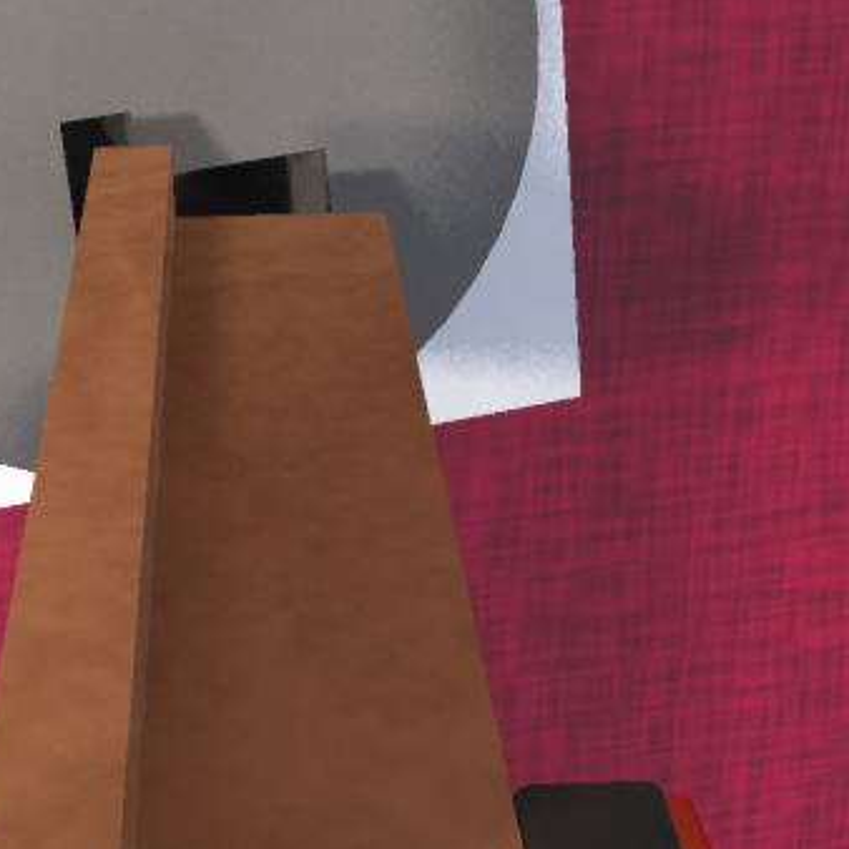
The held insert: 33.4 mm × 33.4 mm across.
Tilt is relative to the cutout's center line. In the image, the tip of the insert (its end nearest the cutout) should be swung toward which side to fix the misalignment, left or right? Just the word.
left

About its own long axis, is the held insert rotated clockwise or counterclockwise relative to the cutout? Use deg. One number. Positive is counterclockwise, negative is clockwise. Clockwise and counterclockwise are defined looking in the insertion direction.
-4

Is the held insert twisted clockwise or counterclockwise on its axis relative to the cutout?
clockwise

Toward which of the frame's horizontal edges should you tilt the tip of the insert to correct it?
Toward the bottom edge

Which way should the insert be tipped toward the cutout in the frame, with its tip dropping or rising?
dropping

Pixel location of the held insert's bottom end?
(243, 277)

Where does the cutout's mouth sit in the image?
(205, 228)

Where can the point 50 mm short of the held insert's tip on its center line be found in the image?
(249, 483)

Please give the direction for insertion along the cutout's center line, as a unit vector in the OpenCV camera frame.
[-0.20, -0.32, 0.92]

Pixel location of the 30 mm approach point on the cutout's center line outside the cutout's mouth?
(258, 296)

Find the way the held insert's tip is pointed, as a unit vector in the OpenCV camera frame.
[0.01, -0.43, 0.90]

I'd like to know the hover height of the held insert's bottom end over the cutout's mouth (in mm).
22.3 mm

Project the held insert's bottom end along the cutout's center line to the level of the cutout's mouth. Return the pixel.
(206, 228)

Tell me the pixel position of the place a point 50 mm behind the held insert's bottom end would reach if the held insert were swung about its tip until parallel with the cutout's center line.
(360, 428)
